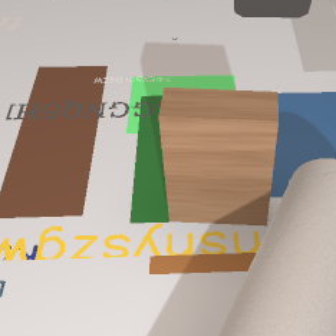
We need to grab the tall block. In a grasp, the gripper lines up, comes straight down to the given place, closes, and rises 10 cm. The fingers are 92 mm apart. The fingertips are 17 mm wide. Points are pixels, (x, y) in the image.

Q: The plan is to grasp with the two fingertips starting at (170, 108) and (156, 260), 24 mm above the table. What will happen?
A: It's held firmly, and lifts cleanly.
